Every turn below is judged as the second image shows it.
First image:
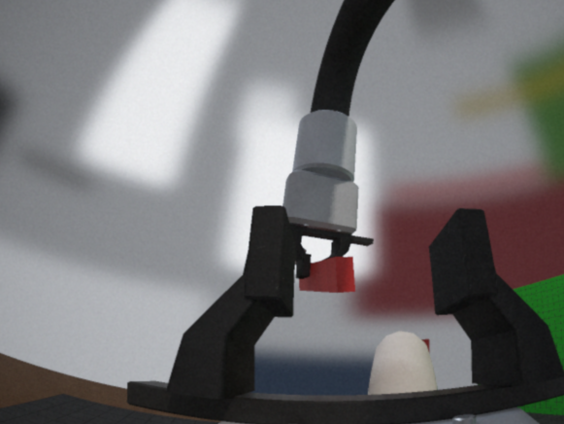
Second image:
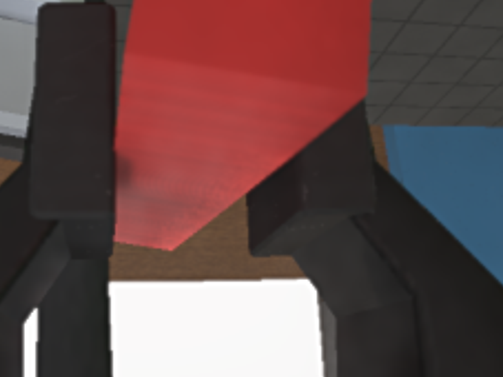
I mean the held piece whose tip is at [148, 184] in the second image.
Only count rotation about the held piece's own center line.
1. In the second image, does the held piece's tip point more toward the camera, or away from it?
Away

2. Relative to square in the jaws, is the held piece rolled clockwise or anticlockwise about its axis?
Clockwise
